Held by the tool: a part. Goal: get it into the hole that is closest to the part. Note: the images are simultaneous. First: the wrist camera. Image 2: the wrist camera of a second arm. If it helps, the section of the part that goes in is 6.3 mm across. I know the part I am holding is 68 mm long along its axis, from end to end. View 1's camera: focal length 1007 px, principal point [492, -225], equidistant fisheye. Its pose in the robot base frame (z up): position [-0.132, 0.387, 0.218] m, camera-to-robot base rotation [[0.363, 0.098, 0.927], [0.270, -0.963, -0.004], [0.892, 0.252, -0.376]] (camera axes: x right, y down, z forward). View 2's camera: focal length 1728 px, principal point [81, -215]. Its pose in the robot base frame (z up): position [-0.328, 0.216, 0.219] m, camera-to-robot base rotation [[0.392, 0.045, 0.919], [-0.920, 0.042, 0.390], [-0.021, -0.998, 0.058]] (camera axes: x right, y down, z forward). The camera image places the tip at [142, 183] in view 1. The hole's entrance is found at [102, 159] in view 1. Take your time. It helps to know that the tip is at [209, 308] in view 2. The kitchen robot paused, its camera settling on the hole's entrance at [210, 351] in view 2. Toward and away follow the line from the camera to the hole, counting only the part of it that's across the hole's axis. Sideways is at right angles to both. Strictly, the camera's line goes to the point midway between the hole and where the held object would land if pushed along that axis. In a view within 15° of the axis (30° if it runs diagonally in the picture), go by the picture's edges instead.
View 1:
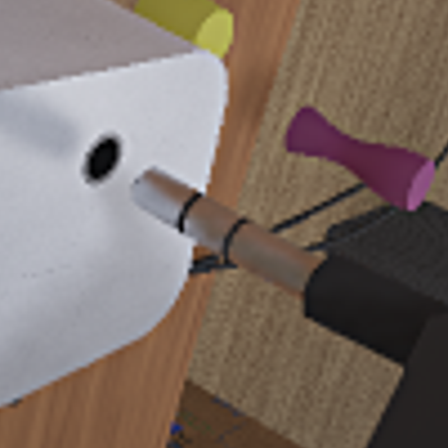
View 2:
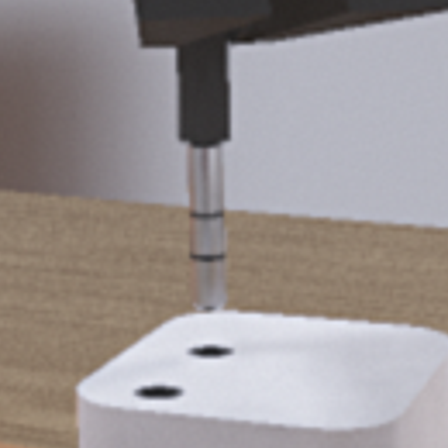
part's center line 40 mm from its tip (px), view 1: [392, 319]
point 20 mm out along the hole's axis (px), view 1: [211, 224]
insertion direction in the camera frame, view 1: [-0.89, -0.25, 0.38]
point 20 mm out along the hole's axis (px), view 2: [207, 239]
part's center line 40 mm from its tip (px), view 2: [203, 84]
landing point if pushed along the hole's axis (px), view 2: [210, 351]
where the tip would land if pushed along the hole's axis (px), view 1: [102, 158]
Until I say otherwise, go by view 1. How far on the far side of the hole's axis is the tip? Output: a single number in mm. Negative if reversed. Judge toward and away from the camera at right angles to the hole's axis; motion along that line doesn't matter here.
0.0
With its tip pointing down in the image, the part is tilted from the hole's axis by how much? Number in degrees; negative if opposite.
0
